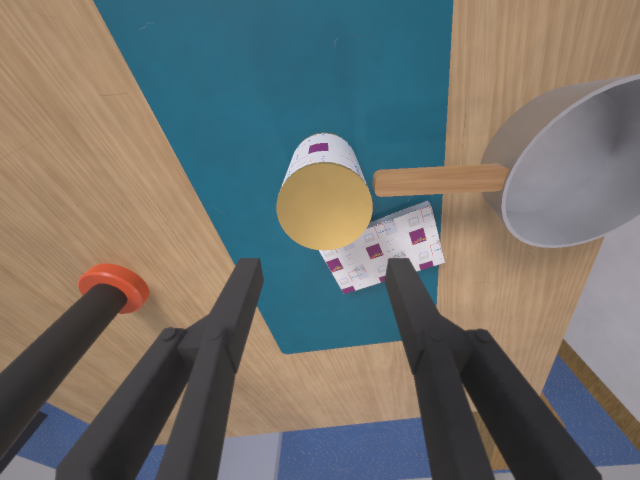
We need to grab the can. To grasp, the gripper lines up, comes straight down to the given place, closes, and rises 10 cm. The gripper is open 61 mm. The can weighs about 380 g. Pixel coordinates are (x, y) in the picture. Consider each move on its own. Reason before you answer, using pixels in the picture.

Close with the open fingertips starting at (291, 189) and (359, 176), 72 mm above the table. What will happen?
Way in: a finger hits the can at (366, 202).
Answer: A finger hits the can on the way in.

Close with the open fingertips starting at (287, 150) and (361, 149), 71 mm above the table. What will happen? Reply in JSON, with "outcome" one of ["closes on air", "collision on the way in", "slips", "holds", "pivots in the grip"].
Way in: clear.
The fingers overlap it by 39 mm from their tips.
They meet a corner or a slope.
That's too steep for friction to hold.
Answer: {"outcome": "slips"}
